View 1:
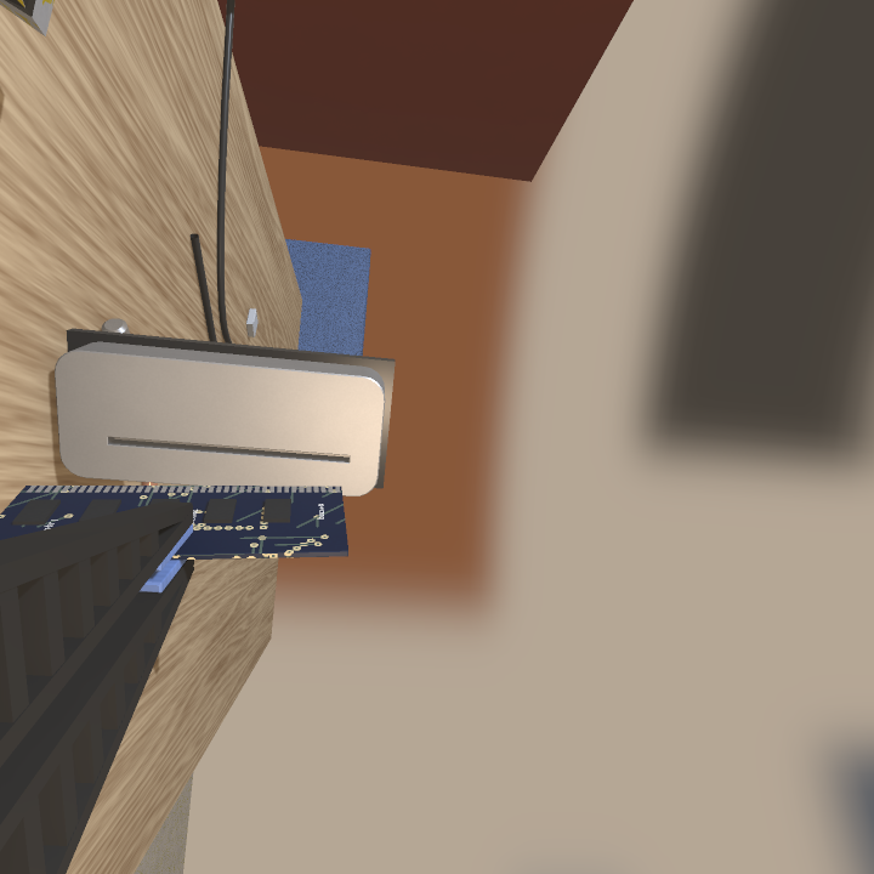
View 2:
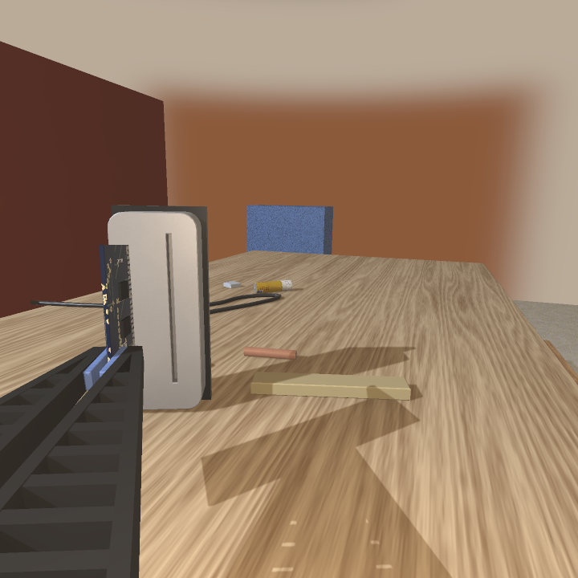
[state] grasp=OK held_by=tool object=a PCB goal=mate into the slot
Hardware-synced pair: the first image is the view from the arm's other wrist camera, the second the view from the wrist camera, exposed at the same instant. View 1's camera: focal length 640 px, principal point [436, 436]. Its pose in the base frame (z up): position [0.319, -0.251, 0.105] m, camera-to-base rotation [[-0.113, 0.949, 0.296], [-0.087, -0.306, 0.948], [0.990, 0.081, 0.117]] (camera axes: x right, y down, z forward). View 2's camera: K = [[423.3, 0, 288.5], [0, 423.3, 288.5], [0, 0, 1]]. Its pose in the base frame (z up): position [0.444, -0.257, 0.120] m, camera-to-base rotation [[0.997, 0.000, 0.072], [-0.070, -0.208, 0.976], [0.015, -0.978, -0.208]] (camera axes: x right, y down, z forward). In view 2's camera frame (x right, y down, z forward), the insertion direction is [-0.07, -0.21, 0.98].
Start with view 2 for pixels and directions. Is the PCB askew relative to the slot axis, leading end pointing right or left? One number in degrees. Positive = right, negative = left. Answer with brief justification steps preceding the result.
Leading end at [133, 342]
10 mm back along its center line: [127, 347]
If it were straight, that would be at [125, 350]
The difference has a component of 1.8 px right
At about 2.59 px/mm, that's 1.8 / 2.59 = 0.7 mm
Its rear end leans asin(0.7 / 10) = 4° that way, so its leading end points left
Answer: -4
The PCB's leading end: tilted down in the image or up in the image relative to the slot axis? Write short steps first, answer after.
Leading end at [133, 342]
10 mm back along its center line: [127, 347]
If it were straight, that would be at [125, 350]
The difference has a component of 2.5 px up in the image
At about 2.4 px/mm, that's 2.5 / 2.4 = 1.0 mm
Its rear end leans asin(1.0 / 10) = 6° that way, so its leading end points down in the image
Answer: down
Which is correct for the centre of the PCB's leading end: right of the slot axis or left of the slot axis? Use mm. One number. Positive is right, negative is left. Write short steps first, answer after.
Leading end at [133, 342], slot at [171, 311]
Gap along the axis ≈ 49.8 mm
Pushed straight in, it lands at [160, 311]
Its miss has a component of 11.9 px left
Scale that way ≈ 1.91 px/mm
Offset = 11.9 / 1.91 = 6.2 mm
Answer: -6.2
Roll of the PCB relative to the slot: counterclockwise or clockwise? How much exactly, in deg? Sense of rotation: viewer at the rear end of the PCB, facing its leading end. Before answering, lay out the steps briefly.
Across its leading end, its midline runs from [127, 249] to [138, 430]
Matched to the slot, that would run from [129, 249] to [136, 431]
So it's rolled about 2° counterclockwise
Answer: counterclockwise, 2°
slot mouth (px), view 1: [231, 450]
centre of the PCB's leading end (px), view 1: [191, 488]
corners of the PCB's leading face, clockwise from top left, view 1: [34, 485], [334, 485], [334, 490], [35, 490]
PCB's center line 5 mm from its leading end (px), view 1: [188, 496]
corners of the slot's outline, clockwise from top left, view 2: [165, 235], [171, 235], [177, 381], [172, 381]
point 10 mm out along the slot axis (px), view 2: [168, 316]
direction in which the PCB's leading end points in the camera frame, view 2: [-0.14, -0.10, 0.99]
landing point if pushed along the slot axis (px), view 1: [231, 433]
